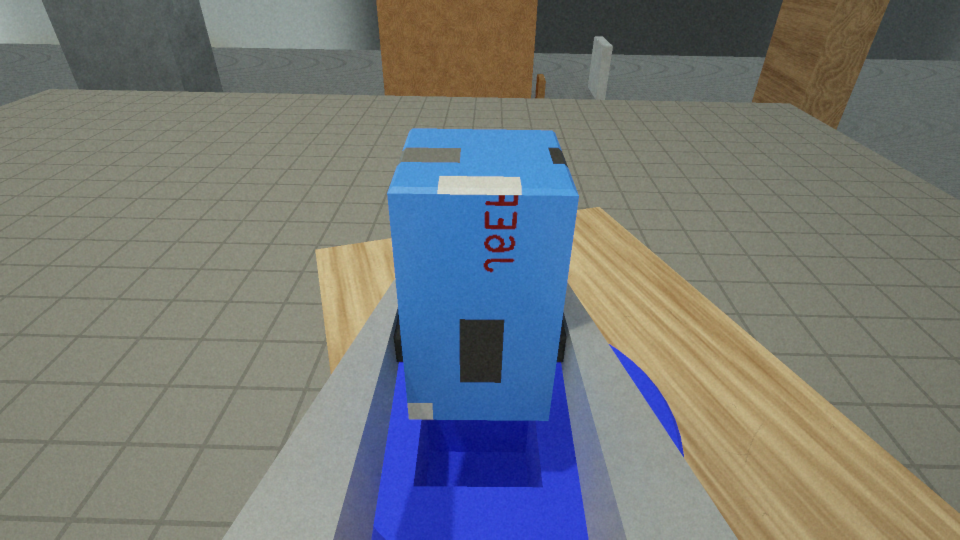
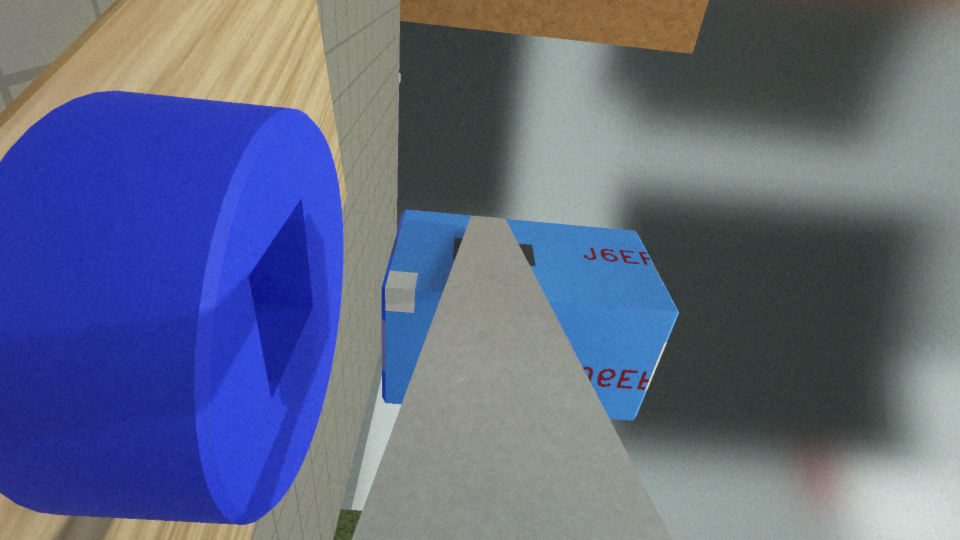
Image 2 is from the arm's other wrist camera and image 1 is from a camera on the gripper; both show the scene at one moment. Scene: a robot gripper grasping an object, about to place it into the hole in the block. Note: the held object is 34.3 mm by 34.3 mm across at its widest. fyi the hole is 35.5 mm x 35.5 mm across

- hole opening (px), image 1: (478, 433)
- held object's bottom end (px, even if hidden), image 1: (478, 372)
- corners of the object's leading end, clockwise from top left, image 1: (425, 332), (532, 333), (544, 420), (413, 419)
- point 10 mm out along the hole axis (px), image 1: (478, 411)
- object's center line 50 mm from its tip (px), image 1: (481, 208)
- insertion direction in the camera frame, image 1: [-0.01, 0.83, 0.56]
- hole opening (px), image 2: (287, 294)
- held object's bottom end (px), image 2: (392, 302)
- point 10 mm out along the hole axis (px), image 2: (328, 298)
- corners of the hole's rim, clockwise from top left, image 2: (301, 197), (313, 306), (271, 399), (248, 276)
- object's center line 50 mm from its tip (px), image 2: (590, 318)
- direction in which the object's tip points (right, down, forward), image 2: [-0.99, -0.09, -0.06]
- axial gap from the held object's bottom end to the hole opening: 25.6 mm
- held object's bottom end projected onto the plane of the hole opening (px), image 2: (287, 293)
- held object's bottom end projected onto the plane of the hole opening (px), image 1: (477, 432)
